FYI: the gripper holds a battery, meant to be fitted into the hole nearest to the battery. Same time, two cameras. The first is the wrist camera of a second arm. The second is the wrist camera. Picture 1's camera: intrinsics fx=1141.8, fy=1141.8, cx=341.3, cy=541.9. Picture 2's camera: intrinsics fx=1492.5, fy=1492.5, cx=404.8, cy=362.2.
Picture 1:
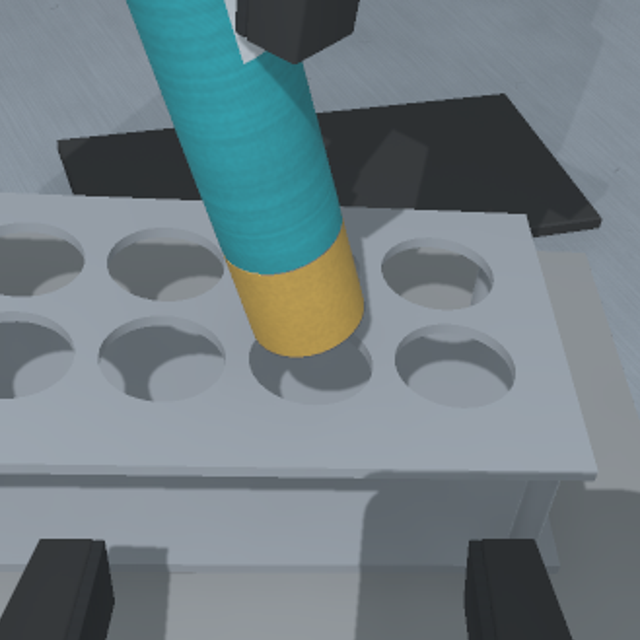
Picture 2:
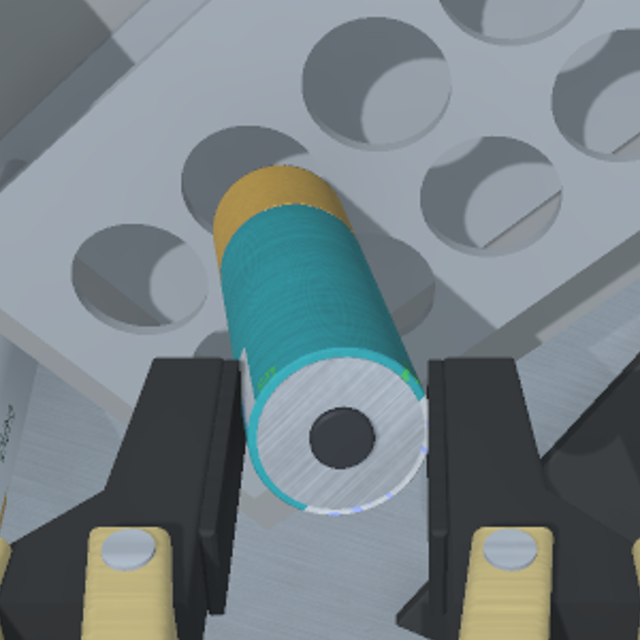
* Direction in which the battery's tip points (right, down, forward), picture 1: [0.20, 0.53, 0.82]
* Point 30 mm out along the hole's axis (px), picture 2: [233, 318]
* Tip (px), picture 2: [279, 228]
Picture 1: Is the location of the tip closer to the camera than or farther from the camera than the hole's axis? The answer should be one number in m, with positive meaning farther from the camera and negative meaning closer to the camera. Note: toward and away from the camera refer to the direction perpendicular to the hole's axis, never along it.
+0.0051
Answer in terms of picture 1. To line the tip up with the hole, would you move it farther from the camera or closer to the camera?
Closer
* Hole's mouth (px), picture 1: [311, 361]
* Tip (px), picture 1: [308, 316]
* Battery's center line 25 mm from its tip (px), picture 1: [268, 192]
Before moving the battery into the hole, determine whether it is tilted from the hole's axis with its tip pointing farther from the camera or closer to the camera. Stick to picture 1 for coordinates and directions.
Farther
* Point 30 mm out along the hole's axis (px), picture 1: [327, 199]
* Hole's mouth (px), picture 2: [252, 188]
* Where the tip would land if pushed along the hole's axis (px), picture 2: [282, 209]
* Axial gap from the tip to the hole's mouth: 0.0047 m
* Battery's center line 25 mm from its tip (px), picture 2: [298, 292]
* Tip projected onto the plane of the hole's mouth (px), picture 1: [306, 339]
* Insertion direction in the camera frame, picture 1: [-0.10, 0.62, 0.78]
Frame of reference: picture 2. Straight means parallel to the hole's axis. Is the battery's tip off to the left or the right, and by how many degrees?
The left, 7.0°
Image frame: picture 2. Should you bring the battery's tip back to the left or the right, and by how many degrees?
The right, 7.0°
